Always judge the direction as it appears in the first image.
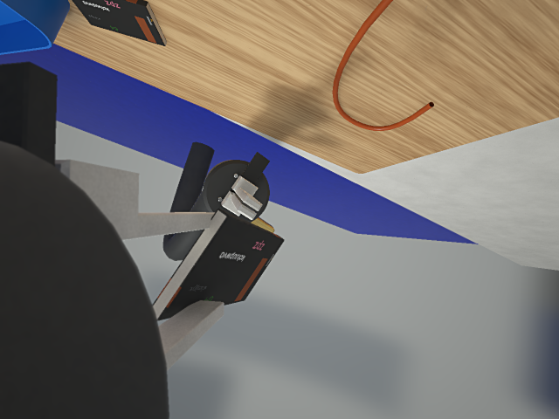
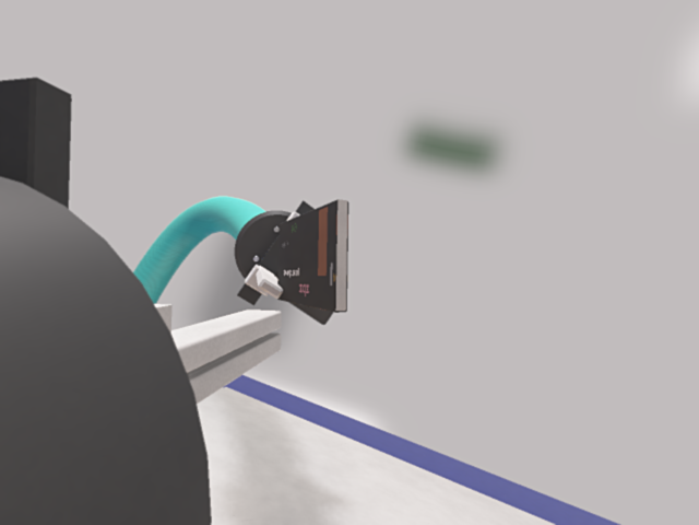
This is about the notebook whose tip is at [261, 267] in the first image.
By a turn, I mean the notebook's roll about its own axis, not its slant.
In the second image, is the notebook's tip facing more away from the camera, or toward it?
Toward
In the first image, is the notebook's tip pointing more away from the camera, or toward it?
Away
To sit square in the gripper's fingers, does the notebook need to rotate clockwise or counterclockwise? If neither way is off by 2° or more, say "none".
Counterclockwise
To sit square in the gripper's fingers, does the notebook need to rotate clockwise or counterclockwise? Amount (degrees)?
Counterclockwise, 31°
